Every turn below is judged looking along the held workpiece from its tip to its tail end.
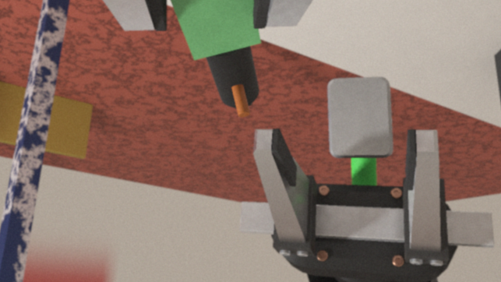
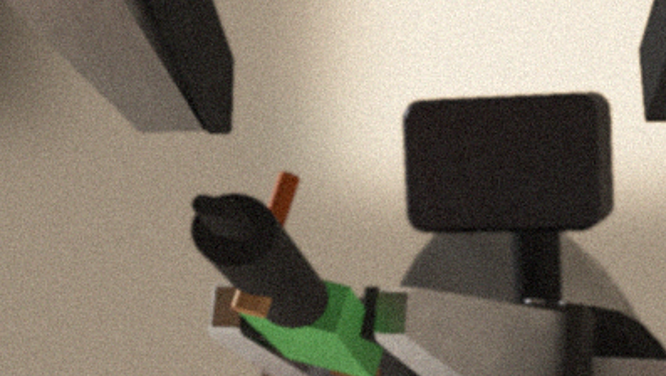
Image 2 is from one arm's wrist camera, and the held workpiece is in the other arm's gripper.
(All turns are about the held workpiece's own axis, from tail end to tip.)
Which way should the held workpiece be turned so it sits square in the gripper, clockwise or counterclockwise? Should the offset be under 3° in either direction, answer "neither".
counterclockwise
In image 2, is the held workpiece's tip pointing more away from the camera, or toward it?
toward
